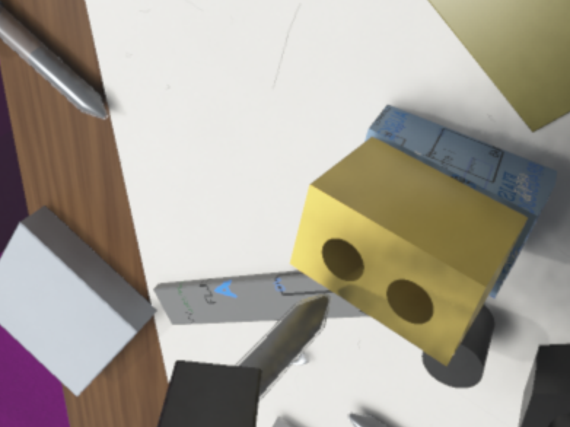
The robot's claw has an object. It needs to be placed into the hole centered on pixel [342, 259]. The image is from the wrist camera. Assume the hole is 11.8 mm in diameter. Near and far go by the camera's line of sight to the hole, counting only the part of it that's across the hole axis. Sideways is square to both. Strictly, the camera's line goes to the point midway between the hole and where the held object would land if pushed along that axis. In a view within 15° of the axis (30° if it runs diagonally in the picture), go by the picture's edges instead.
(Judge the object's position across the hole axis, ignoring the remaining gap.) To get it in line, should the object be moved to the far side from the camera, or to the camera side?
To the camera side, 9.3 mm.
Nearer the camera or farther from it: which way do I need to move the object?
Nearer the camera.
